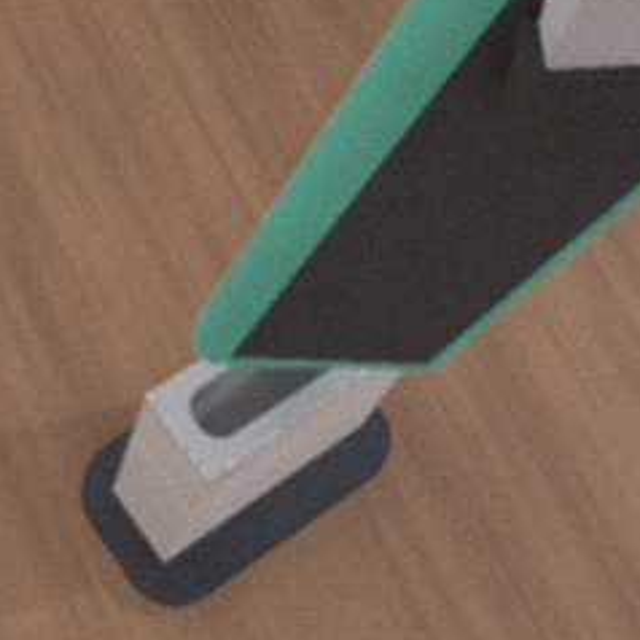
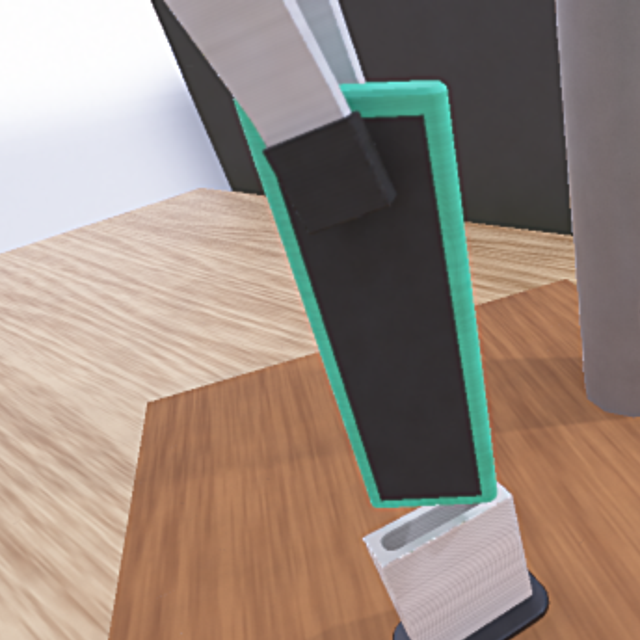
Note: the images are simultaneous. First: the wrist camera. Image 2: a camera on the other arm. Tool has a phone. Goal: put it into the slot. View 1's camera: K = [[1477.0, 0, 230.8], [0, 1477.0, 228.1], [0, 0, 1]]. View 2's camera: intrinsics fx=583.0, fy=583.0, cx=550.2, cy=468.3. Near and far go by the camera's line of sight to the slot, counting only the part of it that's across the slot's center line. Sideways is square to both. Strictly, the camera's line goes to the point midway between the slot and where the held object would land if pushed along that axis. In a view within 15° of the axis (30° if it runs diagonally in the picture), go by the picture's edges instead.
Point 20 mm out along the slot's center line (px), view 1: [321, 317]
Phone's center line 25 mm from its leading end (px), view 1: [363, 295]
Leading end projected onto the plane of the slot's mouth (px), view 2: [441, 518]
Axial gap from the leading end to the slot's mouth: 11 mm
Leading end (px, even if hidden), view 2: [435, 497]
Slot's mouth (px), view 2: [438, 515]
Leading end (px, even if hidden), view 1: [319, 342]

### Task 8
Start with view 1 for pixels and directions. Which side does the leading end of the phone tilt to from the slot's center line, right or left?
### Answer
Left

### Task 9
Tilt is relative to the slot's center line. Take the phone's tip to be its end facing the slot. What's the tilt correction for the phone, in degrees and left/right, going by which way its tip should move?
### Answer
5° right

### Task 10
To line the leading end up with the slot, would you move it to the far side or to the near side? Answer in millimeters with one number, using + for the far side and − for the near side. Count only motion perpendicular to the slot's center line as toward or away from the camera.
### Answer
0

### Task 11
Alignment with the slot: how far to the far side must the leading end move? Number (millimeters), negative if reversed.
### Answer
0
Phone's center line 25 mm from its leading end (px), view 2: [423, 448]

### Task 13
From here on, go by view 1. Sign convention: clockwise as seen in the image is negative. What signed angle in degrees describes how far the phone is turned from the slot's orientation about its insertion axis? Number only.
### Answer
-33

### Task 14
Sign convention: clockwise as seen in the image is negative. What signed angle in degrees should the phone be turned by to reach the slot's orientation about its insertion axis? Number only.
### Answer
33
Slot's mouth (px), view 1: [298, 356]
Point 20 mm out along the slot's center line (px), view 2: [426, 478]
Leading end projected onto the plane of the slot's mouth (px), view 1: [306, 363]
